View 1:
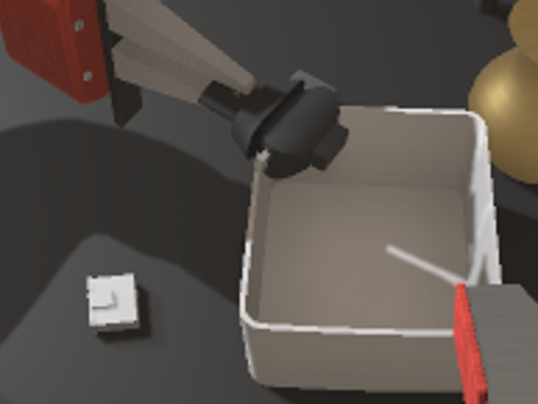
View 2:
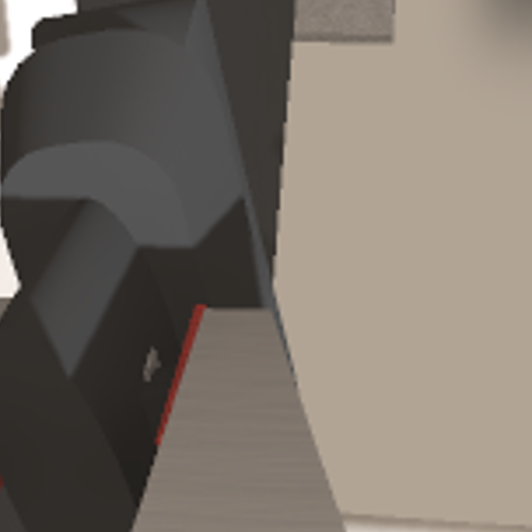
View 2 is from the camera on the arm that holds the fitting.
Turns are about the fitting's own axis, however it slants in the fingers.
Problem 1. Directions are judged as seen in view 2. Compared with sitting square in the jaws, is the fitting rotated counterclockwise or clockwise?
counterclockwise
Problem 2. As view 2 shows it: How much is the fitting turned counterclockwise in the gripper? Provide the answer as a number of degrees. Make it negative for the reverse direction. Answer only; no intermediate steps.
+11
